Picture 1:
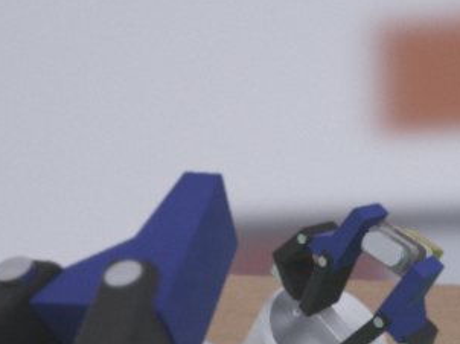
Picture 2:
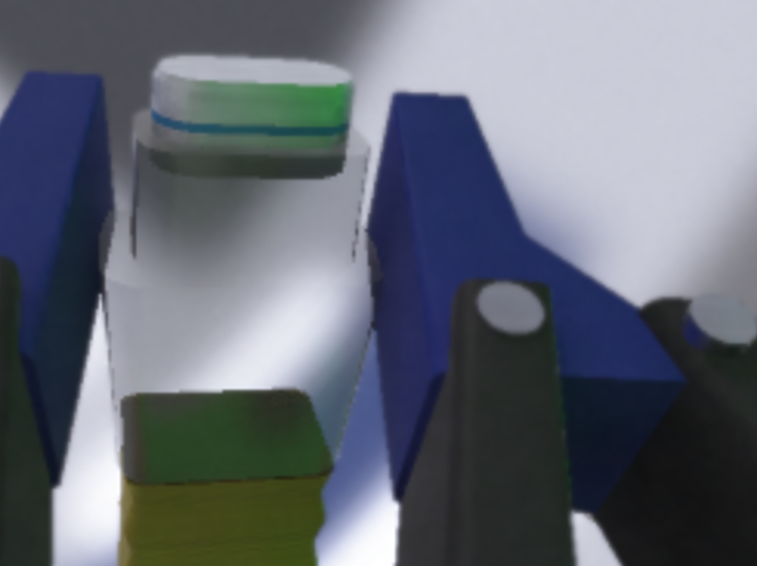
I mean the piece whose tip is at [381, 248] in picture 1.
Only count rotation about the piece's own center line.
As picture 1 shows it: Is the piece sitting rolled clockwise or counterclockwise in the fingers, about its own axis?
Counterclockwise
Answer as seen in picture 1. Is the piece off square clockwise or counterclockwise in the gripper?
Counterclockwise
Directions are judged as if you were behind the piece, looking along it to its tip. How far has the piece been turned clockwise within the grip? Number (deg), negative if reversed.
10
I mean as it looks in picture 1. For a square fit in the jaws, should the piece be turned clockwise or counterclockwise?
Clockwise
